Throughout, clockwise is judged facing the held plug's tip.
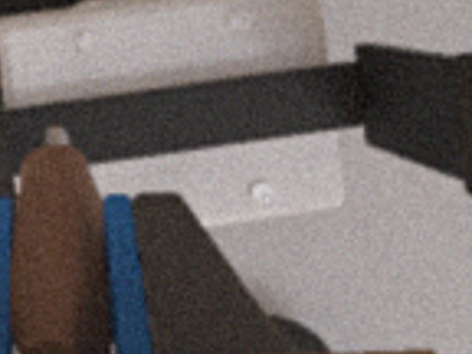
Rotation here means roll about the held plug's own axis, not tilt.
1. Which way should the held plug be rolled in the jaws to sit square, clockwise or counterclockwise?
counterclockwise
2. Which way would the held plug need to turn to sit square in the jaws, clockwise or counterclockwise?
counterclockwise
